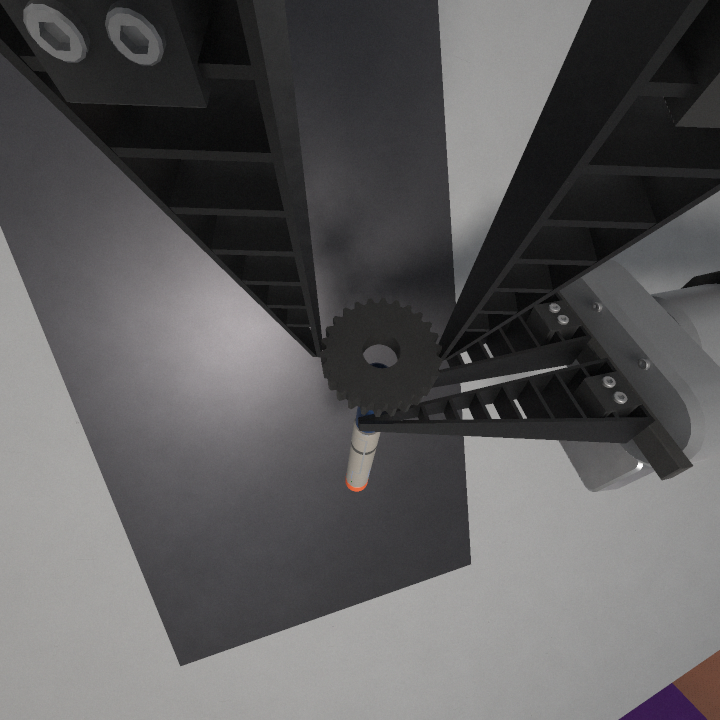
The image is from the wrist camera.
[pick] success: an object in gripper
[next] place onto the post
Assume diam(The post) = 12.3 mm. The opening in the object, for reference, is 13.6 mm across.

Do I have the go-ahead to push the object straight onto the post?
No. Tilt the object's rear end 15° to the far side, pivoting on its leading end. Move the object 1 mm to the far side. Then push it straight on.
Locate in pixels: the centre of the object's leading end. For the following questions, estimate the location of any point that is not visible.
[379, 360]
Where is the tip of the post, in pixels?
[378, 372]
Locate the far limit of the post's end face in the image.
[380, 363]
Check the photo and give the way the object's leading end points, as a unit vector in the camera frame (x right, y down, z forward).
[-0.03, 0.39, 0.92]
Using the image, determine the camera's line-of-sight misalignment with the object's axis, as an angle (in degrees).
24°
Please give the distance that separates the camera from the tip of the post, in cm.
15.5 cm
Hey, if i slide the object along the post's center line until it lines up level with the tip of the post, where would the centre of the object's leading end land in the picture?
[377, 372]
